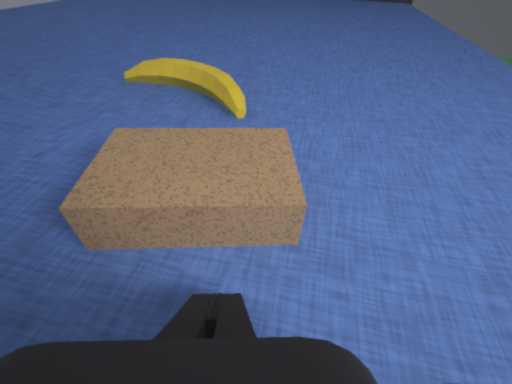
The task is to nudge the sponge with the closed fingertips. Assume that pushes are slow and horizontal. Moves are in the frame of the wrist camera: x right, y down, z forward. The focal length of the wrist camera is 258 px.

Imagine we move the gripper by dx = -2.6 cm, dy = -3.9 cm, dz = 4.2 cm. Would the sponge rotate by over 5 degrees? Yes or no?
Yes

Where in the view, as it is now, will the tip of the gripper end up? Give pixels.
[179, 197]

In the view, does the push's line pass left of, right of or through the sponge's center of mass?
Left of it

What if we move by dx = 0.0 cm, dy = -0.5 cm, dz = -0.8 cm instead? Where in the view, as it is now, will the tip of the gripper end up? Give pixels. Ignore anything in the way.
[213, 306]

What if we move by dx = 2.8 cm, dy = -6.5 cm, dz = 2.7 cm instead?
[286, 141]

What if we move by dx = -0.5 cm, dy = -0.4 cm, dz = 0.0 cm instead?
[203, 300]

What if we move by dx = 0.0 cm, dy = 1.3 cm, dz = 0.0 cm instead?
[217, 348]

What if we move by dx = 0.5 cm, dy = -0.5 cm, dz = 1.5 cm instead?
[234, 282]

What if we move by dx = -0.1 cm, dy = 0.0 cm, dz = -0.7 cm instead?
[210, 320]
